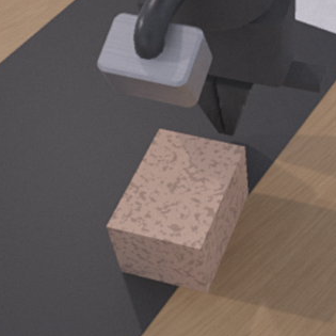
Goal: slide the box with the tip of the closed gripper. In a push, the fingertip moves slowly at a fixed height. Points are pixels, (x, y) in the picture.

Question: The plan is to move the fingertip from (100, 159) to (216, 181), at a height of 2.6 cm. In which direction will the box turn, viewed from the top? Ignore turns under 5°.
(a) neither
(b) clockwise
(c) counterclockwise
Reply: b
